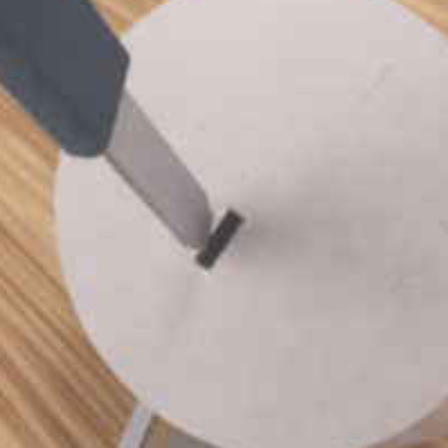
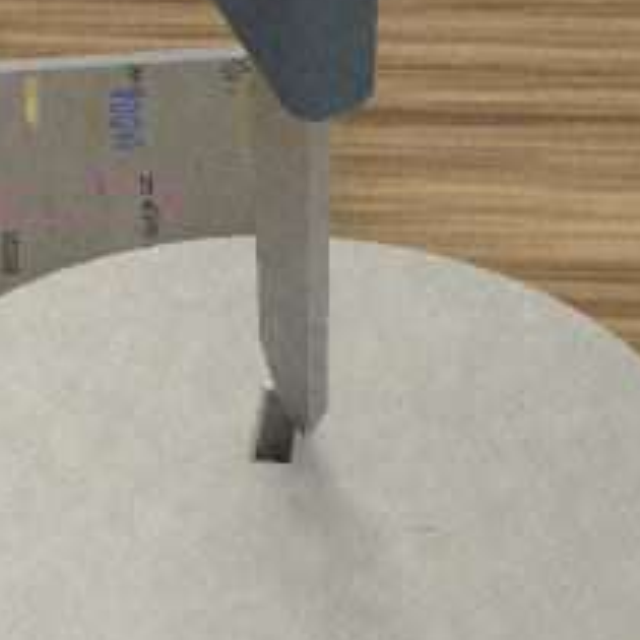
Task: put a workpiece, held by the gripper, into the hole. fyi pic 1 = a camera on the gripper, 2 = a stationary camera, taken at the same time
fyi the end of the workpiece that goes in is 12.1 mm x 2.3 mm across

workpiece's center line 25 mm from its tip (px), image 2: x=291, y=283
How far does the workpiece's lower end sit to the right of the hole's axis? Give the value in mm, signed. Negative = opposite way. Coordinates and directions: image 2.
1.7
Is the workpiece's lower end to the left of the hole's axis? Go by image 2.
no
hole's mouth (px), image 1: x=216, y=239
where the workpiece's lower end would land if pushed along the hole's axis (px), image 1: x=210, y=235
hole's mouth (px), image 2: x=278, y=421
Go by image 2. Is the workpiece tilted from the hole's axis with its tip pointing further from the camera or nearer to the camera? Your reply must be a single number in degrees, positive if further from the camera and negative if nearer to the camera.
19
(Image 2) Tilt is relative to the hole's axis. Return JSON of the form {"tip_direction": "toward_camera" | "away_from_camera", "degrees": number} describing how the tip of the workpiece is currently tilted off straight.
{"tip_direction": "away_from_camera", "degrees": 19}
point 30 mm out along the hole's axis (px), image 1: x=138, y=226
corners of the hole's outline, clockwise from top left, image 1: x=227, y=207, x=242, y=219, x=205, y=271, x=192, y=259
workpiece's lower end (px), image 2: x=293, y=412
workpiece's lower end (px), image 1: x=207, y=234
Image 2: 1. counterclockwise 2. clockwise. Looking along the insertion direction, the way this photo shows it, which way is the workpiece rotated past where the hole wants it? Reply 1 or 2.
1
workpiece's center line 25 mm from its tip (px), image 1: x=169, y=188
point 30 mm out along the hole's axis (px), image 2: x=281, y=197
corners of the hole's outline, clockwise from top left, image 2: x=266, y=383, x=301, y=385, x=290, y=459, x=254, y=457
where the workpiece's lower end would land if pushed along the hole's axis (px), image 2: x=293, y=421
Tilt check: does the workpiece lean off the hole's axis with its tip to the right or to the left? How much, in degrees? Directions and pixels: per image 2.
1° right
